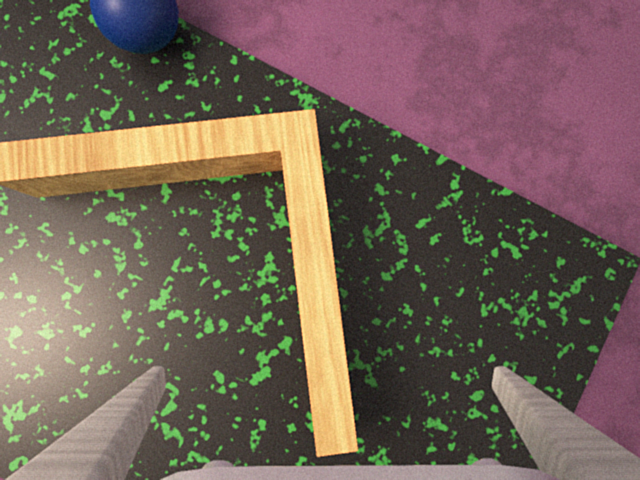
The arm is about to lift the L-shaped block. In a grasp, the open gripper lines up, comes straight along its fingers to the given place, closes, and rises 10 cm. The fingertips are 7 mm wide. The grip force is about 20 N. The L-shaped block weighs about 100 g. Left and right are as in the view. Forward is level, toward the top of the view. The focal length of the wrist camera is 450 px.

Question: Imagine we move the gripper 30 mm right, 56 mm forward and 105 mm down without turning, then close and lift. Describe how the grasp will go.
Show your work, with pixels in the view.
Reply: Open fingertips: (298, 217) and (460, 219)
Their height above the table: 16 mm
Way in: a finger hits the L-shaped block at (294, 235).
Answer: A finger hits the L-shaped block on the way in.

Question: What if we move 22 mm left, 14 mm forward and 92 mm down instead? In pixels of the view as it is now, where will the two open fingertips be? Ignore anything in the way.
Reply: (180, 304) and (359, 305)

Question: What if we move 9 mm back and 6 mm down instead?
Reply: (170, 410) and (485, 410)

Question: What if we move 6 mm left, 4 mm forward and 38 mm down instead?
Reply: (181, 342) and (426, 342)
